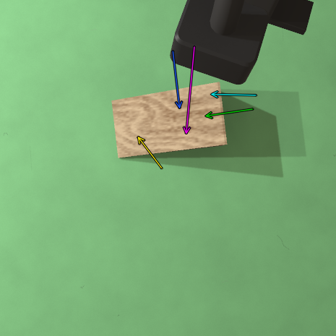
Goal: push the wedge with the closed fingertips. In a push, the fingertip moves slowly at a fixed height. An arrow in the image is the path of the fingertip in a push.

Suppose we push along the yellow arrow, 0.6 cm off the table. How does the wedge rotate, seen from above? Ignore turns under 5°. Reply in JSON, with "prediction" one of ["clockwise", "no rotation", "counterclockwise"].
{"prediction": "clockwise"}
